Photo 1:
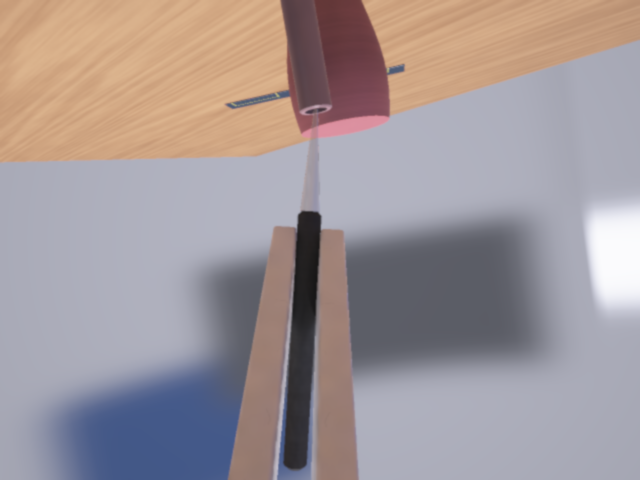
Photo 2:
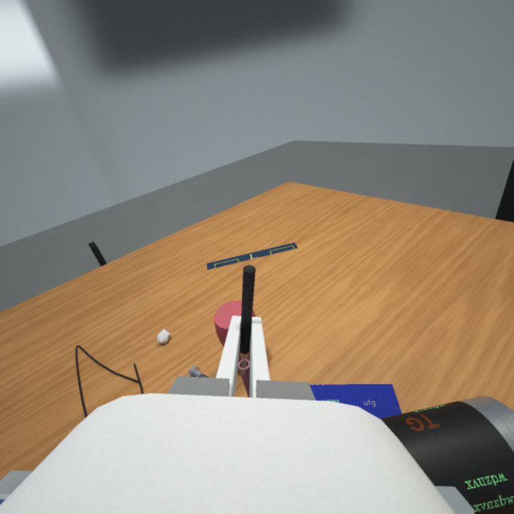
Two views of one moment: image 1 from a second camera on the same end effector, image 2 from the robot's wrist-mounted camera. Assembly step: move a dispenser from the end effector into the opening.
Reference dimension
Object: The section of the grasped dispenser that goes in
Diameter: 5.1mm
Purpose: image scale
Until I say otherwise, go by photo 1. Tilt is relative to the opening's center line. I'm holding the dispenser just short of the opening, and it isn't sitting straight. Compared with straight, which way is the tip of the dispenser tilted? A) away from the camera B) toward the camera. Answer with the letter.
A

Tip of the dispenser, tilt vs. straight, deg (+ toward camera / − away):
-3°

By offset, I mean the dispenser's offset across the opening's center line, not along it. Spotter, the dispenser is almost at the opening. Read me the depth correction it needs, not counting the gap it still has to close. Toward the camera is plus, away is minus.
-10 mm

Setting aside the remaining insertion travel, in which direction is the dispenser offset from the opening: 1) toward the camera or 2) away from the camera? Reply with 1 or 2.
1

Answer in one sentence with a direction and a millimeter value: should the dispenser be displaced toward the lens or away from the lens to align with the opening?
It should be displaced 10 mm away from the lens.

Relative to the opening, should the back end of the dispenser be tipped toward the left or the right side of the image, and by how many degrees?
Toward the right side, 13 degrees

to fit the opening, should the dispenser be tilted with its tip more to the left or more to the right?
left

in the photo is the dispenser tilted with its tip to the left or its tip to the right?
right
